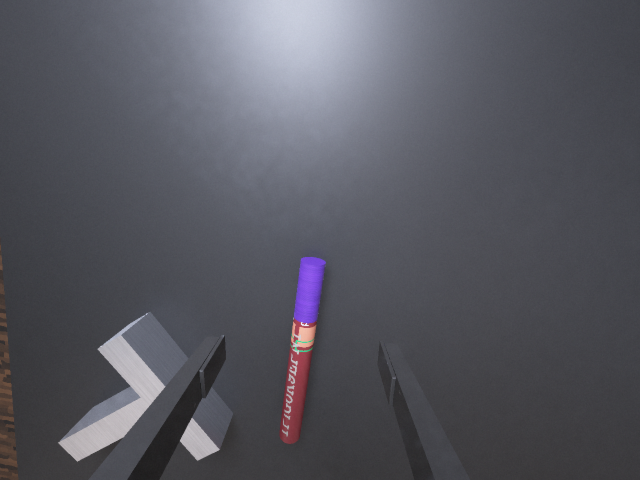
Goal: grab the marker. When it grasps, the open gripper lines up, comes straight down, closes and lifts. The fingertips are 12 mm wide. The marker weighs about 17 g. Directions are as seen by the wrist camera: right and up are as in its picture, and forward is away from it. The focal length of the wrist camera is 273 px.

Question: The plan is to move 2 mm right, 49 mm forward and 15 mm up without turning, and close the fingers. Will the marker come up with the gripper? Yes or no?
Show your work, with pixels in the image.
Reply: Open fingertips: [255, 291] and [363, 295]
Their height above the table: 19 mm
Way in: clear.
Between the pads: nothing. They close 3 mm short of it.
Answer: No
